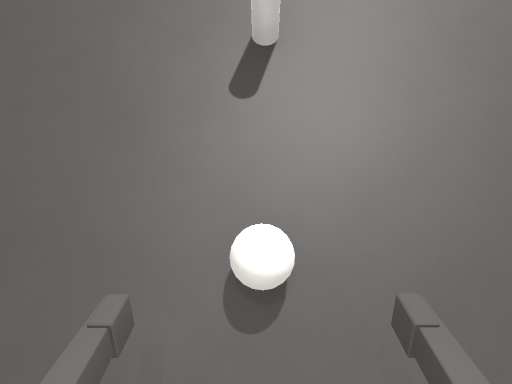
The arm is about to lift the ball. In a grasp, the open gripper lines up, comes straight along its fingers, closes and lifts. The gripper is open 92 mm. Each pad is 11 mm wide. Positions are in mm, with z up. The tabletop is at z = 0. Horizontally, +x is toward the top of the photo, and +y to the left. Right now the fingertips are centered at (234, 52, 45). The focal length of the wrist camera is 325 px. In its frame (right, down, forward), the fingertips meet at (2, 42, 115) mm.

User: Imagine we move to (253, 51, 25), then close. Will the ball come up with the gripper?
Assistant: No

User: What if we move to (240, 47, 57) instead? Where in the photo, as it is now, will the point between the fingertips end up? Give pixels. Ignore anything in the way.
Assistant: (276, 286)

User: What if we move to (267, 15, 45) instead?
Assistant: (355, 218)
